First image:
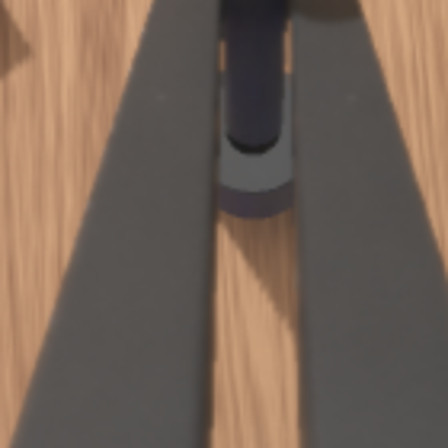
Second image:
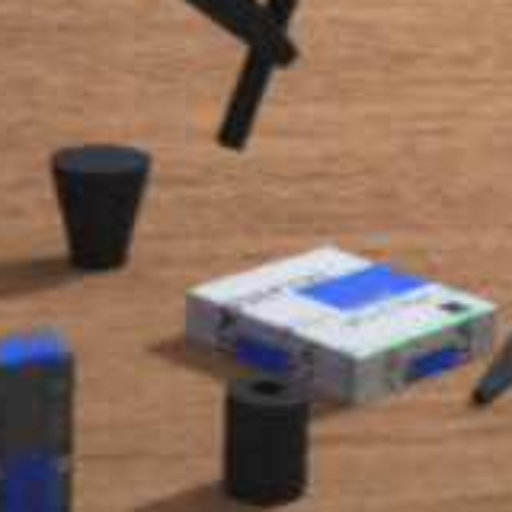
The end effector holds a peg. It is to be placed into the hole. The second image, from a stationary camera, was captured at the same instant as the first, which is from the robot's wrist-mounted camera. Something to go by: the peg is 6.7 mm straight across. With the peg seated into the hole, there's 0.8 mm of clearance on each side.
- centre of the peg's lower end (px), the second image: (229, 145)

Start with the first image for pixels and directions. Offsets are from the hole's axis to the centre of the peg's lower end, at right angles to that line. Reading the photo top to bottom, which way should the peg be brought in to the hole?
Toward the top

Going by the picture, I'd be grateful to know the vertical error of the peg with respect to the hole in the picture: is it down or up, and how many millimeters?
Down, 10.9 mm
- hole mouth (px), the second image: (267, 388)
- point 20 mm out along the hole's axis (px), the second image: (271, 306)

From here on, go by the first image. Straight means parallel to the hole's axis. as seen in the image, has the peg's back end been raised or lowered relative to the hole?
it's been raised.
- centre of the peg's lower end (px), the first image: (253, 119)
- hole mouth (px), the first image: (253, 127)
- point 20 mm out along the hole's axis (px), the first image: (253, 98)
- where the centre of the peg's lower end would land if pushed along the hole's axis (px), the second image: (220, 389)
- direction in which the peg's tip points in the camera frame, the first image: [-0.01, 0.55, 0.83]
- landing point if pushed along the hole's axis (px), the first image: (253, 201)
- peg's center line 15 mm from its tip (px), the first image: (254, 49)
